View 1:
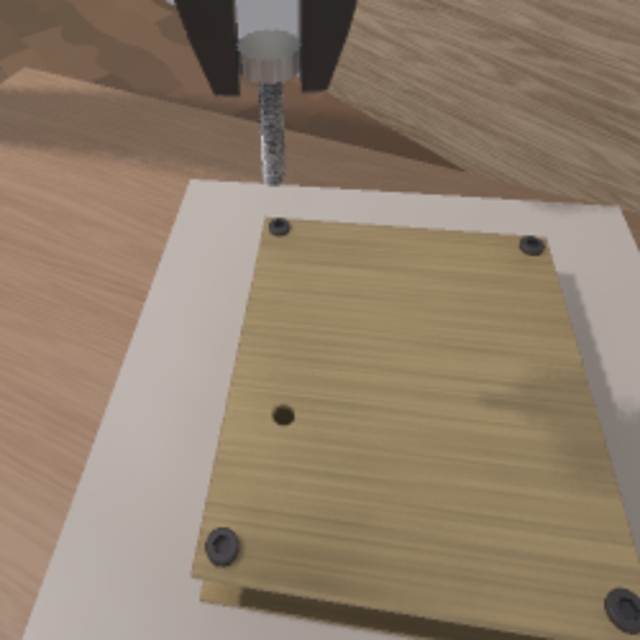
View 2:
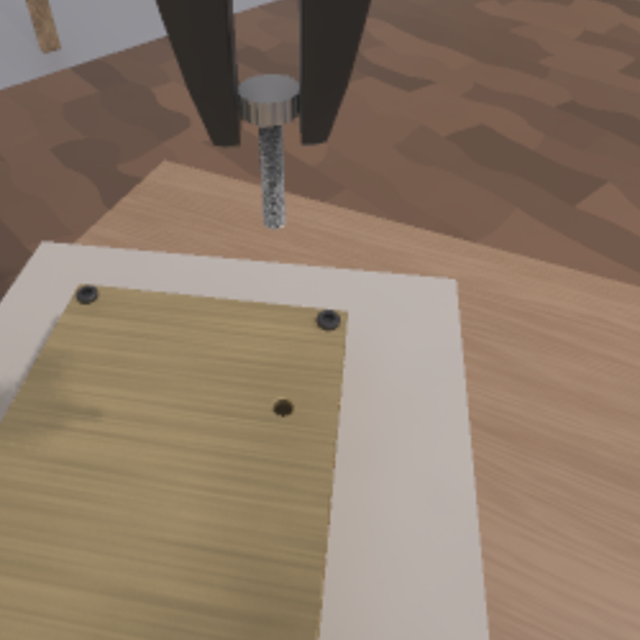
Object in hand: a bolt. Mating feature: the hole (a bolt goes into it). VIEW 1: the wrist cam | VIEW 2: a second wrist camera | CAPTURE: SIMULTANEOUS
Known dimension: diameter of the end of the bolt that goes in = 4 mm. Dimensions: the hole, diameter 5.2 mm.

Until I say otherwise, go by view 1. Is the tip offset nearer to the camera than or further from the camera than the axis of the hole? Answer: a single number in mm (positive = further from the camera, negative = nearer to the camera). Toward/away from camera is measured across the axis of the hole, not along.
6.9
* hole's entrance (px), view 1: (283, 414)
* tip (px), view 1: (274, 180)
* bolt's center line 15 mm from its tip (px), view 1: (271, 108)
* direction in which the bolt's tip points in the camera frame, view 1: [0.05, 0.76, 0.65]
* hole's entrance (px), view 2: (283, 406)
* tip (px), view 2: (274, 222)
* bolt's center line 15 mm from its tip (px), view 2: (271, 151)
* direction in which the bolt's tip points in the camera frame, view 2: [0.05, 0.76, 0.65]
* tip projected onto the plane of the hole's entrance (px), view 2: (283, 430)
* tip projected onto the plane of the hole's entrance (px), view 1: (283, 388)

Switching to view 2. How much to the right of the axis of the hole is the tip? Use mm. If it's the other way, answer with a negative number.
-0.3
